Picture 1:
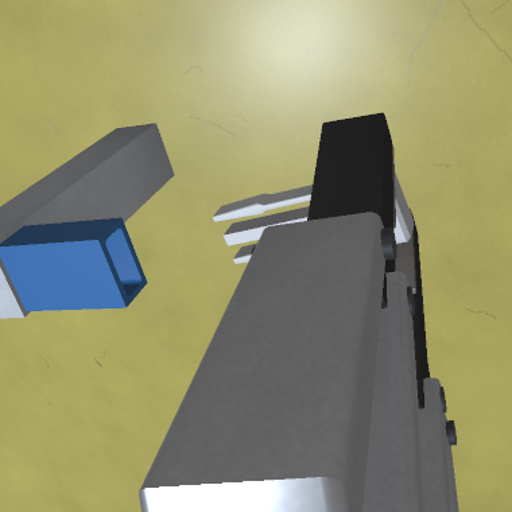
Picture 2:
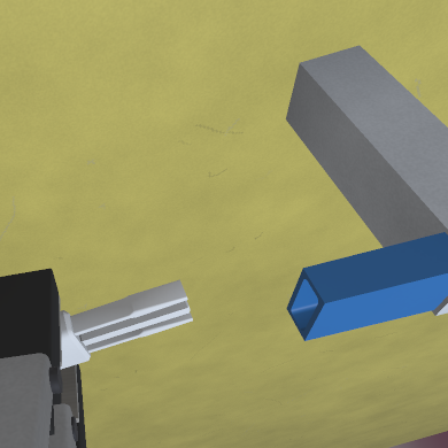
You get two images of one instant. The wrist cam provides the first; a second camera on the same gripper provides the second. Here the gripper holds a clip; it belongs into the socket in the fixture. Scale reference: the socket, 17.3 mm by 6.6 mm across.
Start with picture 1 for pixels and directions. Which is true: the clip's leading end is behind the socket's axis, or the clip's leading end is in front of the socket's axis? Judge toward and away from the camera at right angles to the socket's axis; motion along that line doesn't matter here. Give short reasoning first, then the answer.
Picture 1: tip at (228, 234), socket at (124, 262)
Picture 2: tip at (186, 300), socket at (303, 306)
Let g be the gap along the axis, d the offset away from picture 1's camera, and s the offset downward in picture 1
s ≈ -5.2 mm
In picture 1 it looks 24.7 mm out along the axis: 0.78 g + 0.63 d + 0.01 s = 24.7
In picture 2 it looks -8.4 mm across the axis (down is positive): -0.98 d + 0.18 s = -8.4
Solving: g = 25.6 mm, d = 7.6 mm
Final answer: Behind

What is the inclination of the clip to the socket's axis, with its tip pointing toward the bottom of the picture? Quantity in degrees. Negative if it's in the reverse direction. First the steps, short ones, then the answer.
Tip at (228, 234)
30 mm back along its center line: (332, 212)
If it were straight, that would be at (338, 227)
The difference has a component of 14.7 px toward the top of the picture
At about 4.21 px/mm, that's 14.7 / 4.21 = 3.5 mm
Its tail end leans asin(3.5 / 30) = 7° that way, so its tip points toward the bottom of the picture
Final answer: 7

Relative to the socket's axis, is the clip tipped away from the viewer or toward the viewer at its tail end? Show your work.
Tip at (228, 234)
30 mm back along its center line: (332, 212)
If it were straight, that would be at (338, 227)
The difference has a component of 3.2 px toward the viewer
At about 1.36 px/mm, that's 3.2 / 1.36 = 2.4 mm
Its tail end leans asin(2.4 / 30) = 5° that way, so its tip points away from the viewer
Final answer: Toward

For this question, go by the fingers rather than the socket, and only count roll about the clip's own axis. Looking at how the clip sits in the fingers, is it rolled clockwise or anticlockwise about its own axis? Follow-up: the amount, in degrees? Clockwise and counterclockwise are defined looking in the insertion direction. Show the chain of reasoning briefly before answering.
Across its tip, its midline runs from (217, 211) to (239, 257)
Square in the fingers, that would run from (213, 217) to (242, 251)
So it's rolled about 18° clockwise
Final answer: 18° clockwise

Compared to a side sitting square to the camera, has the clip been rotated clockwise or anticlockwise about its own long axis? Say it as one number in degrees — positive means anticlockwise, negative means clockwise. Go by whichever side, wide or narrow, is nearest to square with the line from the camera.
28

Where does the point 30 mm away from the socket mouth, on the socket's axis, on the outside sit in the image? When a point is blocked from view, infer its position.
(228, 256)

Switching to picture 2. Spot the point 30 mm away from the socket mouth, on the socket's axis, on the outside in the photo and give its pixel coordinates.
(182, 336)

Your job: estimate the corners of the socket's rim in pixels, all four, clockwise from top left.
(304, 276), (319, 300), (302, 333), (290, 310)

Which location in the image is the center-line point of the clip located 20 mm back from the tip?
(113, 324)

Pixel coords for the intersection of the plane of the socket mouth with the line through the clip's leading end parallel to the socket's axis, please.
(285, 275)

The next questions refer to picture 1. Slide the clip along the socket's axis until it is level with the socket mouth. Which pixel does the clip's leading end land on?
(144, 240)
